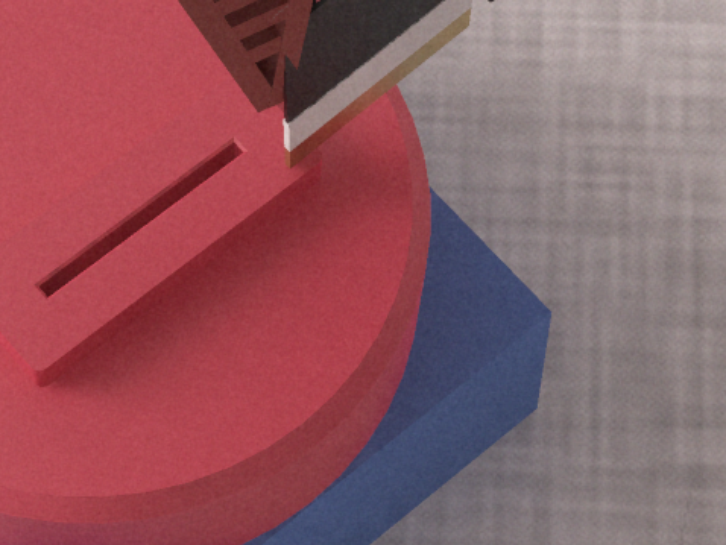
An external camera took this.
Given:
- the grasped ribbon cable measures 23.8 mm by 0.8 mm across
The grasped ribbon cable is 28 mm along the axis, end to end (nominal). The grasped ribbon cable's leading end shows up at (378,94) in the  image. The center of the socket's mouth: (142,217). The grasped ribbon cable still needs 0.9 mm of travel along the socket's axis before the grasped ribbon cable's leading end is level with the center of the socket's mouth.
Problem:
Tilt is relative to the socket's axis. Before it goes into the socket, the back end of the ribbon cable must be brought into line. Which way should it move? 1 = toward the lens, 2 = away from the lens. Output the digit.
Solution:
2
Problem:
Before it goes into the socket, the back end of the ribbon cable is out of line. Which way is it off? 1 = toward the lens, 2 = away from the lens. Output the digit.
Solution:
1
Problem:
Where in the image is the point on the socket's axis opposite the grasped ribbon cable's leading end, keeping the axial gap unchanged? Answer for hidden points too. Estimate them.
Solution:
(141,213)
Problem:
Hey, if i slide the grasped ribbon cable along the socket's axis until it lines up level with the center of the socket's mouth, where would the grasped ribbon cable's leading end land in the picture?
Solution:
(377,98)
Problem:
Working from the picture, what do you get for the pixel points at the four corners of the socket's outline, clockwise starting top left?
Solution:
(38,285), (233,140), (243,150), (48,296)
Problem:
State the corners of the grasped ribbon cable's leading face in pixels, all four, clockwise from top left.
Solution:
(287,162), (461,22), (467,27), (292,167)
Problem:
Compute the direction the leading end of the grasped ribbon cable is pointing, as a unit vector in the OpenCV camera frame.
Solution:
[0.03, 0.33, 0.94]
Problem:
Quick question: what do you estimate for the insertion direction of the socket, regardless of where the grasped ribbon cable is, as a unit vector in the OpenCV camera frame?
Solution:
[0.00, 0.38, 0.92]
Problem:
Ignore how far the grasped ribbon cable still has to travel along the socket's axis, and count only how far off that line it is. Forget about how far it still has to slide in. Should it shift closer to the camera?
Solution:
Yes
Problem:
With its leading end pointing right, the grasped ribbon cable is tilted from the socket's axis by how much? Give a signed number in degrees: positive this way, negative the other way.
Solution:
1.8
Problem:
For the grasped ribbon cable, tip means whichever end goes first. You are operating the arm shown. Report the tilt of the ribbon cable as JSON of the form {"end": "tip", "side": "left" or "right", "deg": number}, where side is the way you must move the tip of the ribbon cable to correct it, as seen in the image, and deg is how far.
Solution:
{"end": "tip", "side": "left", "deg": 1.8}
